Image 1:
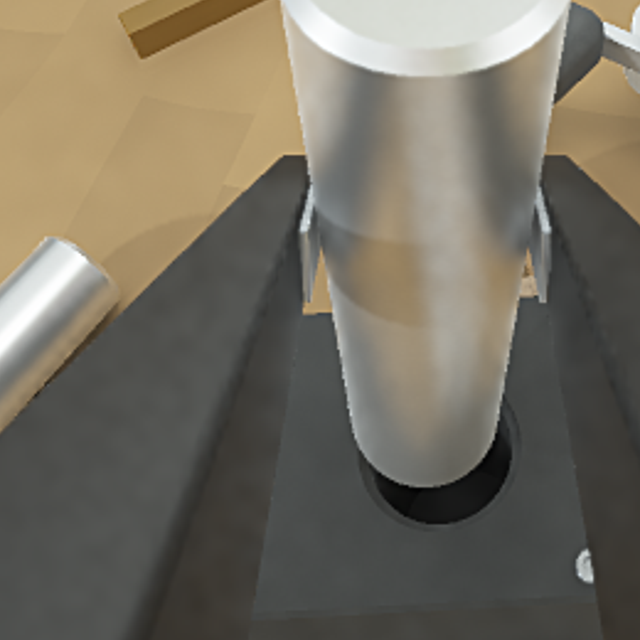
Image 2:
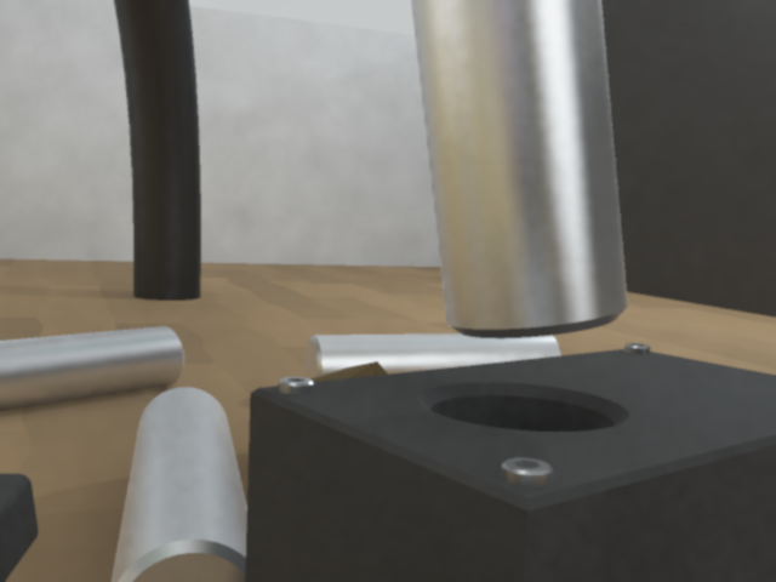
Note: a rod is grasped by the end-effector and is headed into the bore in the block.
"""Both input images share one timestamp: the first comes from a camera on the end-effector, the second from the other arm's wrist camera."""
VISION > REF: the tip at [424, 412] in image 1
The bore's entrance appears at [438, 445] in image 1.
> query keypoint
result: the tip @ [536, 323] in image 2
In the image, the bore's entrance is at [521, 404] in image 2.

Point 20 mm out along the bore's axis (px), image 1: [426, 402]
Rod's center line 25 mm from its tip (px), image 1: [424, 364]
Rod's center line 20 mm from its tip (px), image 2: [524, 198]
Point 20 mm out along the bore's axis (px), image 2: [529, 281]
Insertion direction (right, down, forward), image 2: [-0.04, 0.99, 0.10]
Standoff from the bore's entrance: 13.3 mm
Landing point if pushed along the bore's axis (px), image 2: [531, 404]
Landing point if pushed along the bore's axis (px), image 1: [433, 440]

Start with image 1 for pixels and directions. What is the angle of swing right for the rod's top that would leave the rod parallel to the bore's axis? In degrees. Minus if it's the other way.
-6

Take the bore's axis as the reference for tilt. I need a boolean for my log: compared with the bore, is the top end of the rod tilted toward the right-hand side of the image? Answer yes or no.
yes

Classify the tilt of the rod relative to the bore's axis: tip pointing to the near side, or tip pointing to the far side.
Far side

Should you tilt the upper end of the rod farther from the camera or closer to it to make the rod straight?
farther

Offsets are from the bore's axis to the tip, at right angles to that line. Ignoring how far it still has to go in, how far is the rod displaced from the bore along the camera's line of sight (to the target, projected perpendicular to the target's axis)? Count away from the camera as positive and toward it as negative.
+1.3 mm

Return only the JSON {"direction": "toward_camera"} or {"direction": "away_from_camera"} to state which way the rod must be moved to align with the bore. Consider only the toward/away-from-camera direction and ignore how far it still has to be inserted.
{"direction": "toward_camera"}

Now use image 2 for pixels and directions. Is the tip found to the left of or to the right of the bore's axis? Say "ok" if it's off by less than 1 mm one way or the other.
Right

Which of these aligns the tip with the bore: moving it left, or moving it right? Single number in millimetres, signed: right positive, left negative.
-1.5
